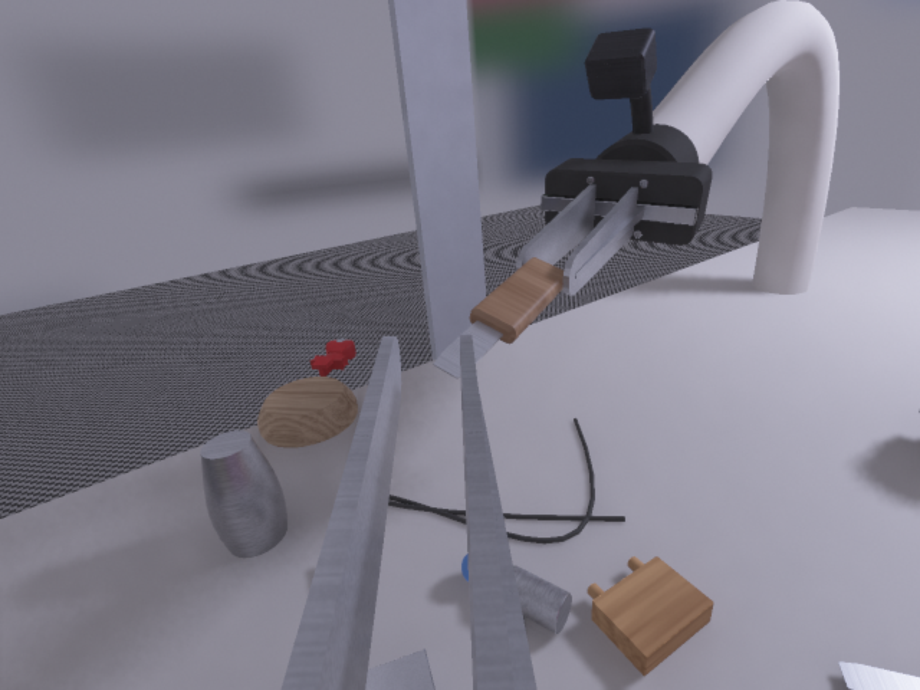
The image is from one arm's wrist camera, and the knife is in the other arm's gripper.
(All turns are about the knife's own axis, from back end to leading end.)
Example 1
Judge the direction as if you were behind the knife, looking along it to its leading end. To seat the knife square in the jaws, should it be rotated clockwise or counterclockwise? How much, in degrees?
16° clockwise
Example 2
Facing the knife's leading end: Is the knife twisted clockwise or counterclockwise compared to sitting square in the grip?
Clockwise
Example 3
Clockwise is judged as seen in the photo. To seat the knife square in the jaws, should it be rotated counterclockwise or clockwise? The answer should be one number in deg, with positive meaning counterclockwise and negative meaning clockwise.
+16
